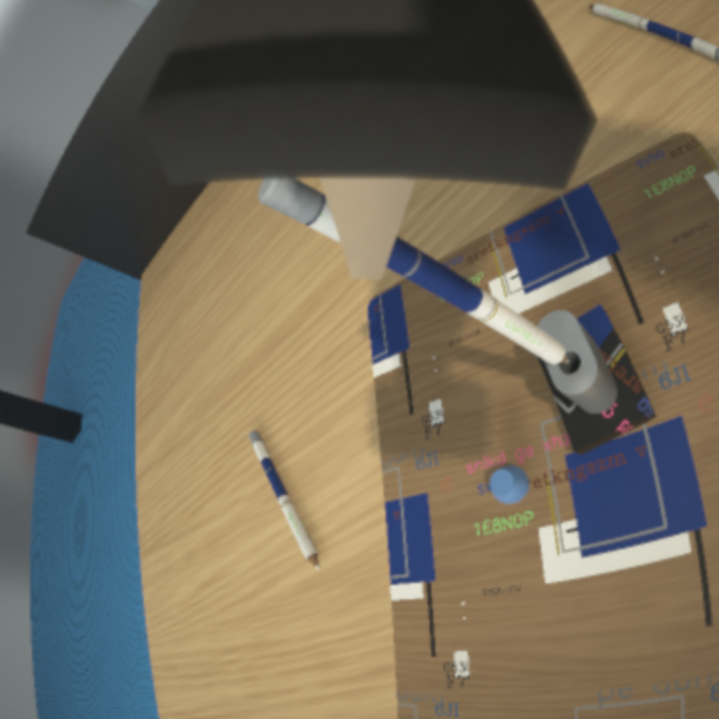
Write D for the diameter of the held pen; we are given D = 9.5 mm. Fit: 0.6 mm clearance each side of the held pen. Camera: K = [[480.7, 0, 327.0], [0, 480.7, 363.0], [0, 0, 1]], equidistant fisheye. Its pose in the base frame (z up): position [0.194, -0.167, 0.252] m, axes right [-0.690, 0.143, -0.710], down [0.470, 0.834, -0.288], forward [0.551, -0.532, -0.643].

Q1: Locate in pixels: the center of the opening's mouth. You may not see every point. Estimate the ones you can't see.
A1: (569, 362)
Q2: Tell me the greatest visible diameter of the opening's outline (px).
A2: 24
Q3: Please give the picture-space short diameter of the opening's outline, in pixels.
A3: 21
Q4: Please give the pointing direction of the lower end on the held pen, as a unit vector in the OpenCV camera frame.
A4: [0.80, 0.29, 0.53]
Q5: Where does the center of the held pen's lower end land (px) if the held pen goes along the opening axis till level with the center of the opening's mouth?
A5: (569, 363)
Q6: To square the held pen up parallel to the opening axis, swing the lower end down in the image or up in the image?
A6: Up
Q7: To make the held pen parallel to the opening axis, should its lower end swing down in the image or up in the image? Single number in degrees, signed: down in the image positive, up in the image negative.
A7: -3
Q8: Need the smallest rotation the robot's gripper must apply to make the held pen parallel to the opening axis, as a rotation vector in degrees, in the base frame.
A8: [-4, -7, 0]
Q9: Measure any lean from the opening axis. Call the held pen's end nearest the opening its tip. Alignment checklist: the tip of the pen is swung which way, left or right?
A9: right
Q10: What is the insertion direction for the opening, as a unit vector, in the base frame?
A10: [0.00, 0.00, -1.00]
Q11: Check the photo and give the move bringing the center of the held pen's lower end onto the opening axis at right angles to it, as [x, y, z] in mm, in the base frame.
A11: [-0.3, -0.1, 0.0]
